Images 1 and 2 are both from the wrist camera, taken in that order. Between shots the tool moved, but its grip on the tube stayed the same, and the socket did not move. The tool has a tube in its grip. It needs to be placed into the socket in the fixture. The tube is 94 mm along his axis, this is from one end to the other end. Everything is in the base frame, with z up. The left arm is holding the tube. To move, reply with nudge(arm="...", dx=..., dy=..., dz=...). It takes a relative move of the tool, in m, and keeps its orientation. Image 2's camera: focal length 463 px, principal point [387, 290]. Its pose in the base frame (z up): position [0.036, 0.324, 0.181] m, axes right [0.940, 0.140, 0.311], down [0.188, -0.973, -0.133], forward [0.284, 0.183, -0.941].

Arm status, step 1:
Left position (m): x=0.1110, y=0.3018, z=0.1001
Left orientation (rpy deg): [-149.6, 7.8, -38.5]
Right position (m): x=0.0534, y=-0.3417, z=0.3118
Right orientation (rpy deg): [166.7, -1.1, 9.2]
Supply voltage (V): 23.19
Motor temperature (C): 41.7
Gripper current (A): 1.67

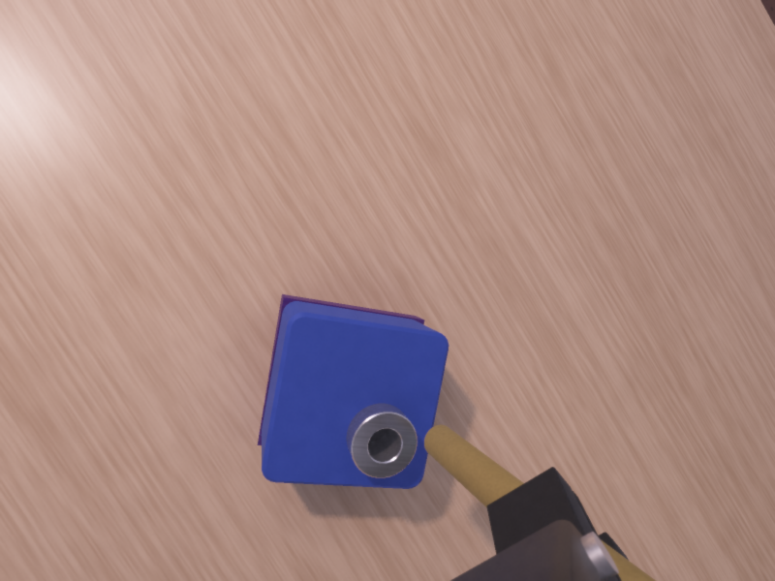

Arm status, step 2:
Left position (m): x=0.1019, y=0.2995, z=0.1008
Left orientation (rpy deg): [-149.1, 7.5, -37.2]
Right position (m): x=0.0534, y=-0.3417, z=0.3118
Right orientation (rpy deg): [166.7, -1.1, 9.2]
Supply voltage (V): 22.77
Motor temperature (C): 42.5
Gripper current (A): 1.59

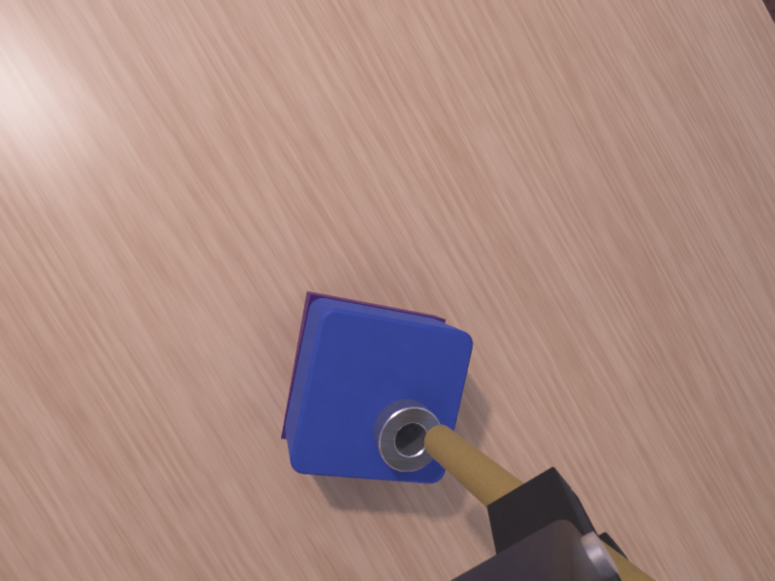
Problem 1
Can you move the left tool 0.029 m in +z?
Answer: nudge(arm="left", dx=0.0000, dy=0.0000, dz=0.0290)
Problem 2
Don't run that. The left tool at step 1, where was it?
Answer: x=0.1110, y=0.3018, z=0.1001
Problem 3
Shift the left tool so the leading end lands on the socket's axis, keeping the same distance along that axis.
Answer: nudge(arm="left", dx=-0.0036, dy=-0.0048, dz=-0.0011)
